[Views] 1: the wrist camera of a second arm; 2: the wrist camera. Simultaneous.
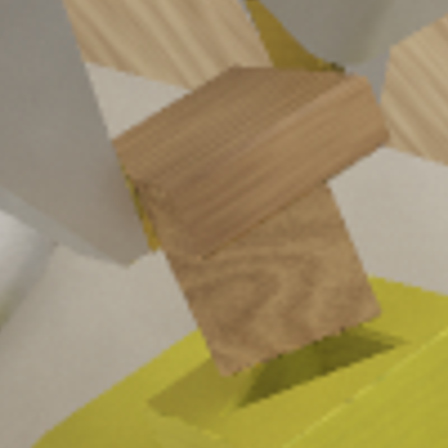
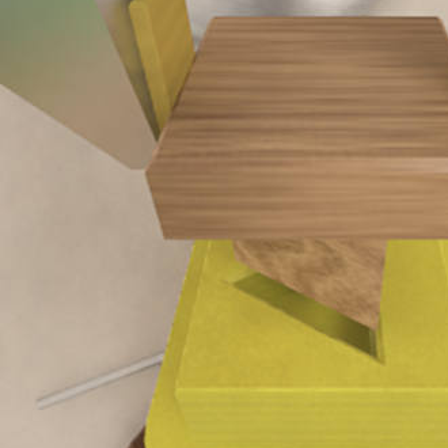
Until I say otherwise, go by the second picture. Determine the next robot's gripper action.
It's lined up and straight, so guide it straight in.
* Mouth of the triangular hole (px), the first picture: (308, 354)
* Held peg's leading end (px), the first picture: (298, 328)
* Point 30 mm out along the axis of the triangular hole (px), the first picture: (234, 189)
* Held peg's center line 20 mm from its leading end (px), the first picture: (249, 218)
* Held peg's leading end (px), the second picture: (325, 262)
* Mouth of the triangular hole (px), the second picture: (324, 279)
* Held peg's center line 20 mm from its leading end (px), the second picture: (325, 174)
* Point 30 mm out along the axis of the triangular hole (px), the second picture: (323, 145)
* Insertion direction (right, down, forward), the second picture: [0.00, 0.78, 0.62]
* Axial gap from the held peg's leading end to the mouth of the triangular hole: 4.7 mm
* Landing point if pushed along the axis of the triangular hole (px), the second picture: (325, 280)
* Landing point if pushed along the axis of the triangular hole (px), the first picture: (309, 353)
